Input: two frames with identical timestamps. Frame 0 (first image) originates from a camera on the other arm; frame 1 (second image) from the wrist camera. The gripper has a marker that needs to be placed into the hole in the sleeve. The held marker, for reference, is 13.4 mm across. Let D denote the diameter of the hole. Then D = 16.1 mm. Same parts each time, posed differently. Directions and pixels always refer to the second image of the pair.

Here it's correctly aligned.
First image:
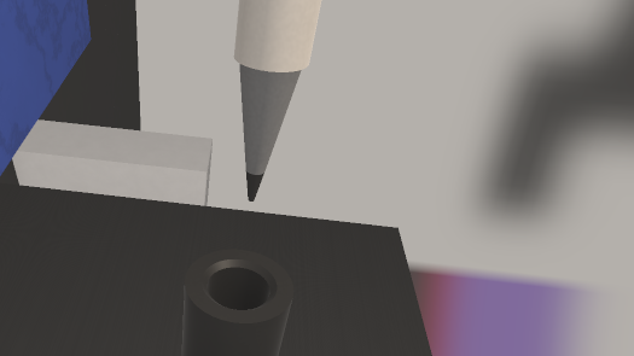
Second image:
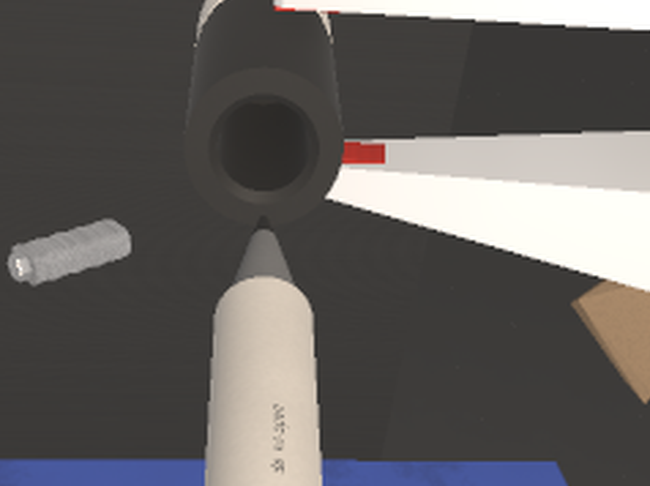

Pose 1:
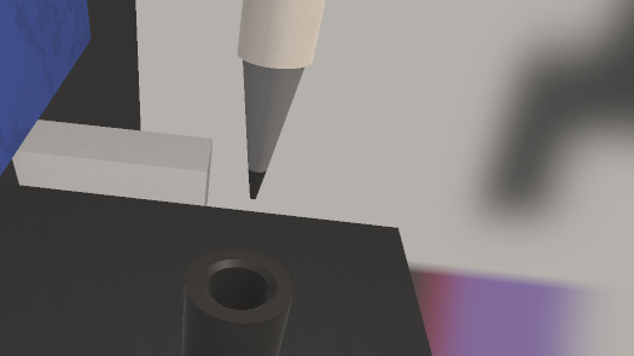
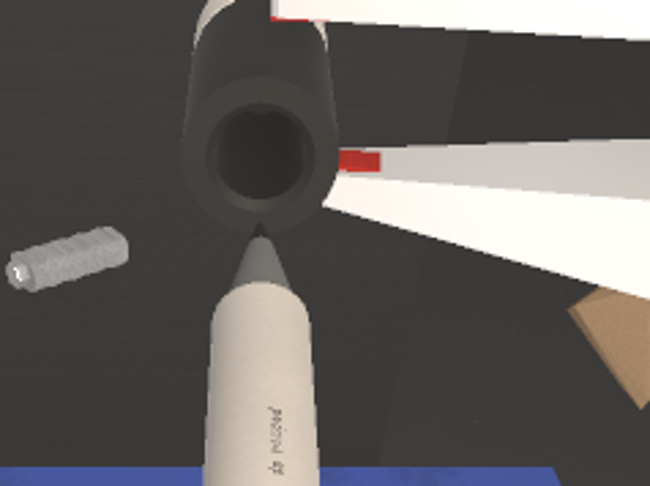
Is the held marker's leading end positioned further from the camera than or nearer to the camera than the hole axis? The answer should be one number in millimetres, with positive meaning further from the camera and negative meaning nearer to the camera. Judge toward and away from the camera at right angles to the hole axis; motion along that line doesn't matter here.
0
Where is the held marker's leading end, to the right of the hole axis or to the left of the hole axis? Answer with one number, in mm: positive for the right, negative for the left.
0
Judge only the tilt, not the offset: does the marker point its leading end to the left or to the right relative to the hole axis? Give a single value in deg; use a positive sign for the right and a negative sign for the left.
0
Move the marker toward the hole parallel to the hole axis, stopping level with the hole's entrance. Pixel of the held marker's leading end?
[260, 157]

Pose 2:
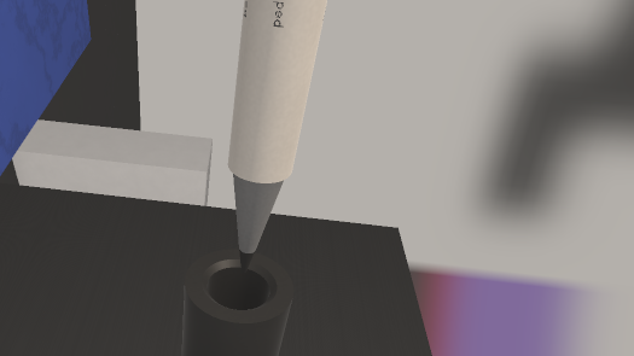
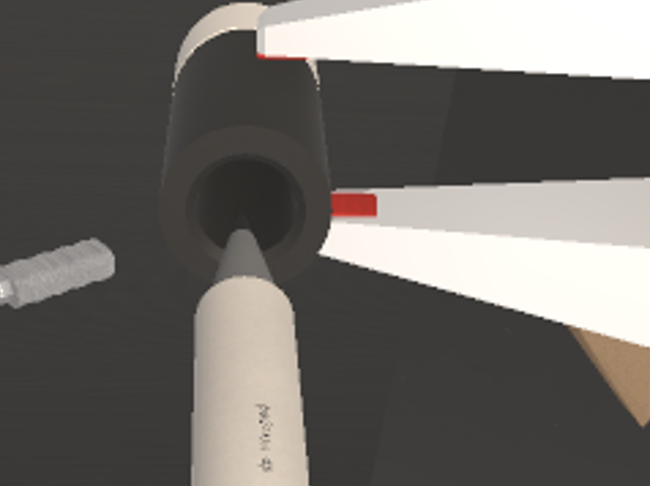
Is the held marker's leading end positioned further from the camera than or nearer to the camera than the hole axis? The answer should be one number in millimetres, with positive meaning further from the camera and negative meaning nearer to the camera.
-1
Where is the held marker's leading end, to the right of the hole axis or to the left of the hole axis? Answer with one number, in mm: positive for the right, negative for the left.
-1
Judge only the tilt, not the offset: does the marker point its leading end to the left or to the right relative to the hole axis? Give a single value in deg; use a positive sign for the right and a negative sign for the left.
-1
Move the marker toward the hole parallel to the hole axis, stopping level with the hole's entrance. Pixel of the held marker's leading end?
[241, 207]

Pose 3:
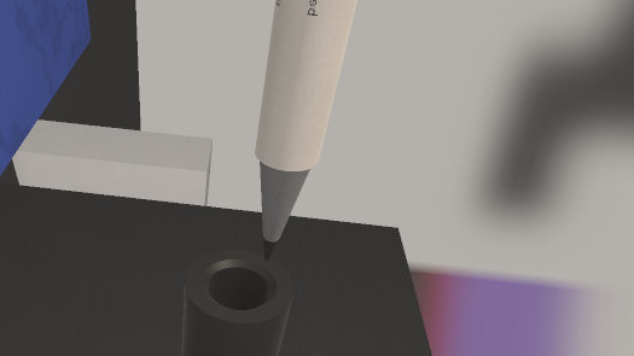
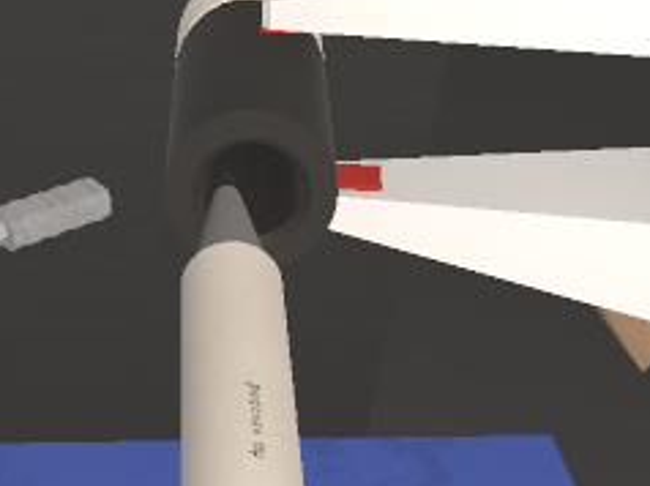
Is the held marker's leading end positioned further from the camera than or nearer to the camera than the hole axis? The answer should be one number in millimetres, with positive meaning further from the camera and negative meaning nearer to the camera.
-7
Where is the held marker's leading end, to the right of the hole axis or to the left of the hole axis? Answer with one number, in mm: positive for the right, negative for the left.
-4
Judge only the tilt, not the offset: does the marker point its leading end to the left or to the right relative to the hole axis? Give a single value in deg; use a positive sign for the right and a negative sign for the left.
-2
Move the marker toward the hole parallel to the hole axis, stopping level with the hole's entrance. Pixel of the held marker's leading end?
[225, 155]
